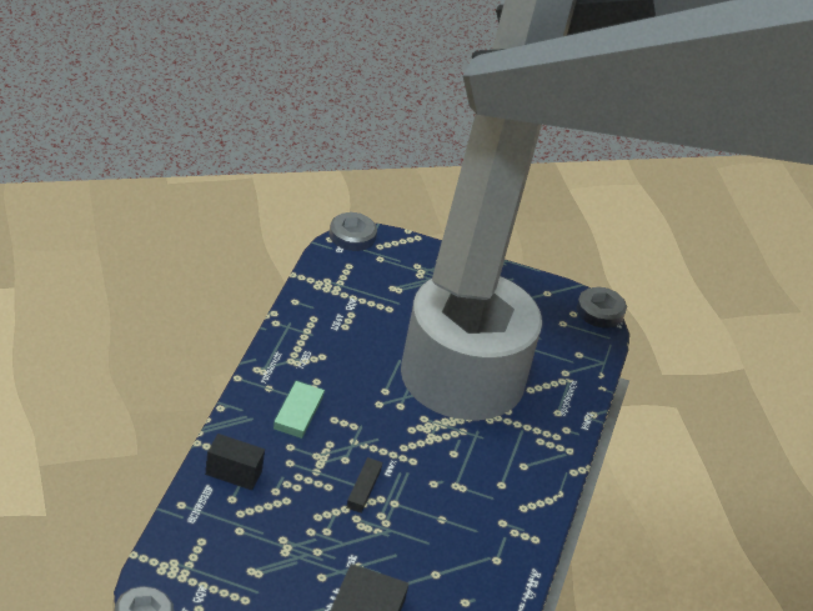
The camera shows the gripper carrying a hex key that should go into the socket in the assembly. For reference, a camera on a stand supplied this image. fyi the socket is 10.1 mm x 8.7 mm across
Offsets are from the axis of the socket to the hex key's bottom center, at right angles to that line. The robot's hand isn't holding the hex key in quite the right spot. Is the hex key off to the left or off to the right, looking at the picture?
It's off to the left.
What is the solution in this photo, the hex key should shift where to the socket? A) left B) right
B
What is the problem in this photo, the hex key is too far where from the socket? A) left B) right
A
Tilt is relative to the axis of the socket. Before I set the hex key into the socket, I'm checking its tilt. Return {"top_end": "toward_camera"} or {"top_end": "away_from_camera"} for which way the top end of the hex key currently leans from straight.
{"top_end": "away_from_camera"}
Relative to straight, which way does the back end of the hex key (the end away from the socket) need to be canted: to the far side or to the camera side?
Camera side
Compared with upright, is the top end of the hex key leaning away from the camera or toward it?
away
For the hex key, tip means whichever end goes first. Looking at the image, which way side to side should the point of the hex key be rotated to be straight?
Right
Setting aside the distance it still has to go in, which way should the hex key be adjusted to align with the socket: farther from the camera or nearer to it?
Farther
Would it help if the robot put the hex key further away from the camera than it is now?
Yes
